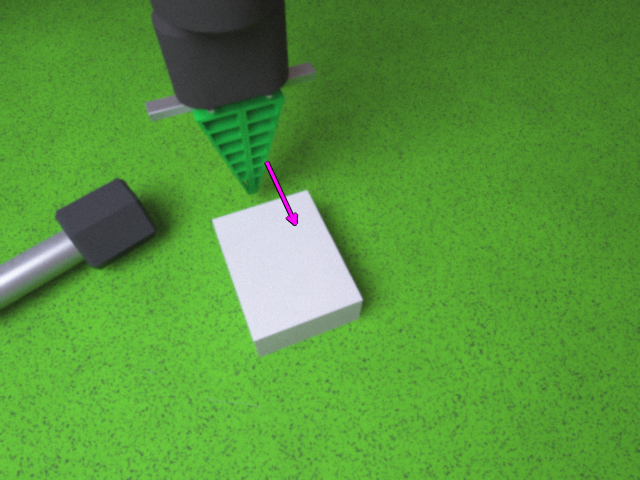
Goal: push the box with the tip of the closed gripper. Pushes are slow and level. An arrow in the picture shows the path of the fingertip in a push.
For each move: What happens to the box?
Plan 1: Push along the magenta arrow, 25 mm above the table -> It slides, and turns clockwise by about 5° (seen from above).
